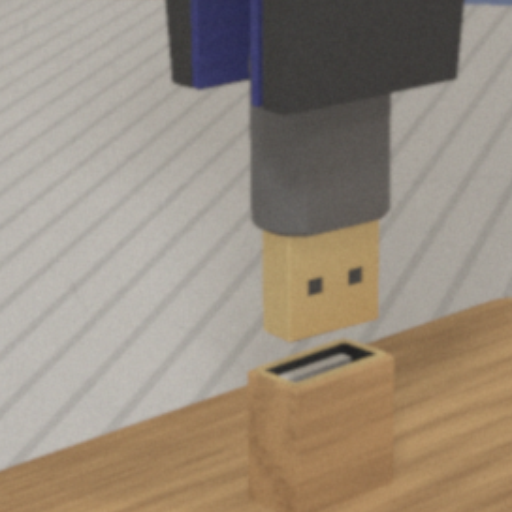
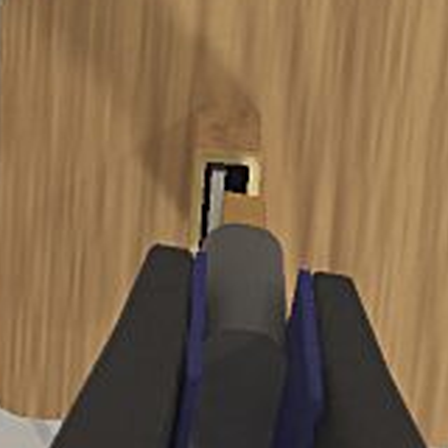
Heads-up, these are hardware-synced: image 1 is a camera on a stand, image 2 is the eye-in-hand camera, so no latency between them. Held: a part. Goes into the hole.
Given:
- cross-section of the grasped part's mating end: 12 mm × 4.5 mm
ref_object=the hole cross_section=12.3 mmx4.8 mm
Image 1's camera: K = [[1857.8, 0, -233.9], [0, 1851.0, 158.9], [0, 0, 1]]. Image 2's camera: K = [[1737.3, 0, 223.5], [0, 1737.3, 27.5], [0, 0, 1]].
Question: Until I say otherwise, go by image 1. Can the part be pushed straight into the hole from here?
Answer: No. Roll the part 6° counterclockwise, as seen from its rear end. Shift the part 1.9 mm away from the camera. Then push it straight in.
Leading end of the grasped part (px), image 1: [321, 325]
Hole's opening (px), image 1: [320, 362]
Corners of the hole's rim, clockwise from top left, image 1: [262, 370], [344, 342], [378, 354], [295, 383]
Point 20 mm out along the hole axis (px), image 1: [320, 186]
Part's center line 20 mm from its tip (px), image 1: [320, 146]
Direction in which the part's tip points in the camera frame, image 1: [0.08, 0.96, 0.27]
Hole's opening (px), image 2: [223, 216]
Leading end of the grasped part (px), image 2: [234, 246]
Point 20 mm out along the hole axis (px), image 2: [221, 290]
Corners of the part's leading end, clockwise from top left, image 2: [223, 190], [265, 197], [245, 301], [204, 294]
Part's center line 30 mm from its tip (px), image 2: [233, 372]
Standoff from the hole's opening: 5.0 mm
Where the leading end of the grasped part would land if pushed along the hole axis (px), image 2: [234, 228]
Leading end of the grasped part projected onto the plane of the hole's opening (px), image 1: [321, 368]
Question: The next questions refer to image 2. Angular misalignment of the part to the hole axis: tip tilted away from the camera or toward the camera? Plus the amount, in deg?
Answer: 0°
